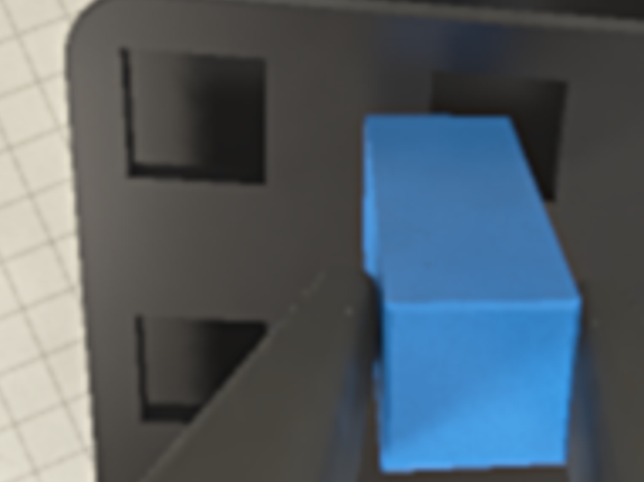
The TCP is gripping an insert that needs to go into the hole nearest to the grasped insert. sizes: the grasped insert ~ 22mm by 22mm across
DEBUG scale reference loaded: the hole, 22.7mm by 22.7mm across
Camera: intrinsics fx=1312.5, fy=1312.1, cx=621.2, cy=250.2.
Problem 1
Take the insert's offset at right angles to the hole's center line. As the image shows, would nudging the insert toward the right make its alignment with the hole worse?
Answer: No
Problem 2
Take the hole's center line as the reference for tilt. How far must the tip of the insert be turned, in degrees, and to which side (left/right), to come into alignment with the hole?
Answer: 5 degrees, right
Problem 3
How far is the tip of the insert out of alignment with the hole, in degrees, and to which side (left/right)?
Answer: 5 degrees, left
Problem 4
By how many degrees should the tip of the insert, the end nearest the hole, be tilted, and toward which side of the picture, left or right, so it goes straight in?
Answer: 5° to the right
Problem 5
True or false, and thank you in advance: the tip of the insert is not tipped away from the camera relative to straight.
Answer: False
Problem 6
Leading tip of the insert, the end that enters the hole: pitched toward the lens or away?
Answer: Away
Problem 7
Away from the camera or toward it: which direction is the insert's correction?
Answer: Toward the camera.
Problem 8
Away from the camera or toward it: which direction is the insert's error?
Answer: Away from the camera.
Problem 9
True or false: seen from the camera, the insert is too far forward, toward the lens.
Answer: False
